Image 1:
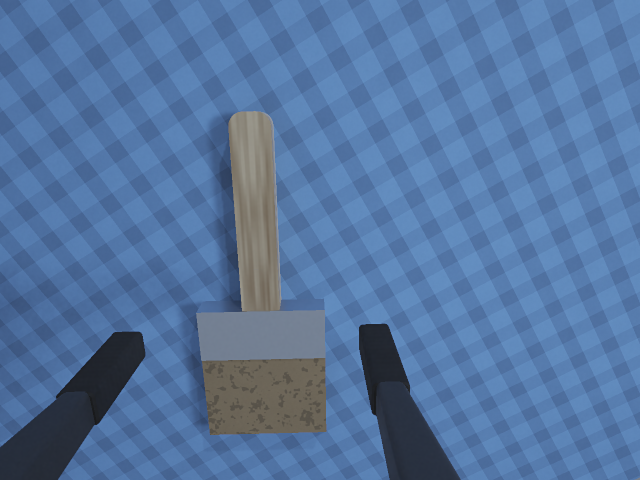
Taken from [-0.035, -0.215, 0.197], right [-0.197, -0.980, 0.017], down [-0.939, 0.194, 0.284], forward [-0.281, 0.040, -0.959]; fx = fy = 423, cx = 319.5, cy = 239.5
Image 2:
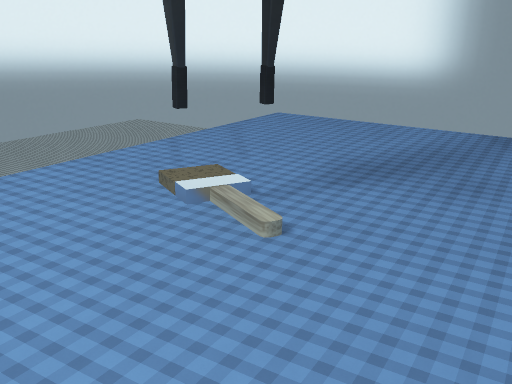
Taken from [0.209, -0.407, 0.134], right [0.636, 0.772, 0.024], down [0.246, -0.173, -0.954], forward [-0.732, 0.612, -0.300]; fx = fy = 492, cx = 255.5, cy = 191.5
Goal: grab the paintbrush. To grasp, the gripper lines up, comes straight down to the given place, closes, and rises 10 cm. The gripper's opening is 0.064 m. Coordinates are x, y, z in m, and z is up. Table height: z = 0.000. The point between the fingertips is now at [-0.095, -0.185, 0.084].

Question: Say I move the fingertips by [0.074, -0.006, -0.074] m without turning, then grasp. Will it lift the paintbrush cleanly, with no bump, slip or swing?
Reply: No

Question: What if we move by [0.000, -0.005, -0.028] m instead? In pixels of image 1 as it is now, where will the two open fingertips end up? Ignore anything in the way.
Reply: [187, 301] and [364, 295]

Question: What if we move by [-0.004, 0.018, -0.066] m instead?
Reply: [164, 282] and [305, 278]

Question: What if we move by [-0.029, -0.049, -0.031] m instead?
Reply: [321, 343] and [487, 338]

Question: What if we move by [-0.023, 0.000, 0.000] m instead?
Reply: [168, 408] and [371, 401]

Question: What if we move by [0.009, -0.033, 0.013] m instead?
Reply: [236, 318] and [482, 311]

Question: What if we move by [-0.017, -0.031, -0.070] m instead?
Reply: [277, 285] and [413, 281]

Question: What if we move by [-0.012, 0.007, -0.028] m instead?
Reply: [166, 336] and [338, 331]

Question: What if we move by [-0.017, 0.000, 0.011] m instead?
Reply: [149, 417] and [373, 409]
